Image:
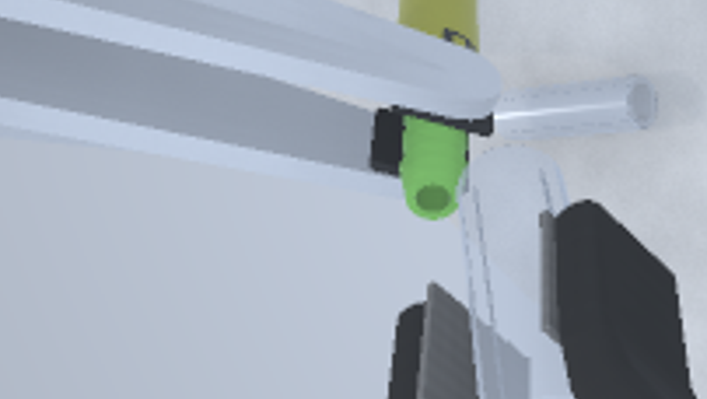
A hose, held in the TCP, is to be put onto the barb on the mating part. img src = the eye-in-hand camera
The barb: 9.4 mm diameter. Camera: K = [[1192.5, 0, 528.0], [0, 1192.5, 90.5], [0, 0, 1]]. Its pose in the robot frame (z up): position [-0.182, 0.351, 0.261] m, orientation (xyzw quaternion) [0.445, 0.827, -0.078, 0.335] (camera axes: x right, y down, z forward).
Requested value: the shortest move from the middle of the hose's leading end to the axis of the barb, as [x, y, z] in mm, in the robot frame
[5.4, -6.3, 6.4]
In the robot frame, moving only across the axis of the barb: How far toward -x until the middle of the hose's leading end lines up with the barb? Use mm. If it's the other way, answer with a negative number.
-5
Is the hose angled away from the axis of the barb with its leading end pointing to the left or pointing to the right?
left
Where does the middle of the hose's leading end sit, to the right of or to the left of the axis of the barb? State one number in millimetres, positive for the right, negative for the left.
10
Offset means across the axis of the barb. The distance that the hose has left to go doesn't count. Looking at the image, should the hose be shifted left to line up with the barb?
Yes
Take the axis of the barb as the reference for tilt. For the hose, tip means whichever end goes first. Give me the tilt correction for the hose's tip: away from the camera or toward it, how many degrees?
Toward the camera, 3°
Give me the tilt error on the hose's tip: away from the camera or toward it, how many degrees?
Away from the camera, 3°
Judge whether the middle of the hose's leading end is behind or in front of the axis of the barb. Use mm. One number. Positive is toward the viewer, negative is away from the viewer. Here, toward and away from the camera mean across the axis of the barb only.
2
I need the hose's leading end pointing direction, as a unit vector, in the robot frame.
[0.07, -0.74, -0.67]
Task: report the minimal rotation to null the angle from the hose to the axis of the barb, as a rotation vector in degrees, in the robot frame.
[2, 3, -3]
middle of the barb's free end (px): [433, 198]
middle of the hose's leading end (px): [510, 189]
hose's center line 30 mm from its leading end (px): [538, 343]
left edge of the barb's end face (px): [405, 199]
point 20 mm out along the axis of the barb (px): [430, 302]
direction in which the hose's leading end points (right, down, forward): [-0.11, -0.49, 0.86]
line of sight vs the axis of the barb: 38 deg
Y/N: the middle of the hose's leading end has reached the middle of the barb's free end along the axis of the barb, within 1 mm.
yes
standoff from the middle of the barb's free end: 1 mm
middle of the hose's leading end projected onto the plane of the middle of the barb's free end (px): [510, 186]
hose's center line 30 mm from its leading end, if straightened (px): [520, 354]
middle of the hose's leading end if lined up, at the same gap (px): [433, 201]
